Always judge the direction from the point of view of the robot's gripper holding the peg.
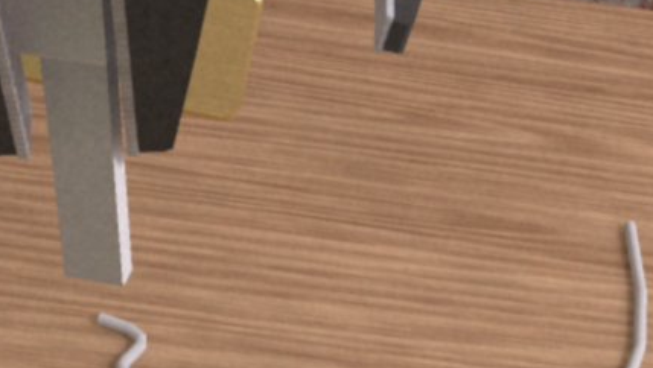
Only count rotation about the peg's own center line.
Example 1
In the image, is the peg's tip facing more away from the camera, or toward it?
away
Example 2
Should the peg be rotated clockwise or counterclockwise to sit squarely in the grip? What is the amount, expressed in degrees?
18 degrees counterclockwise
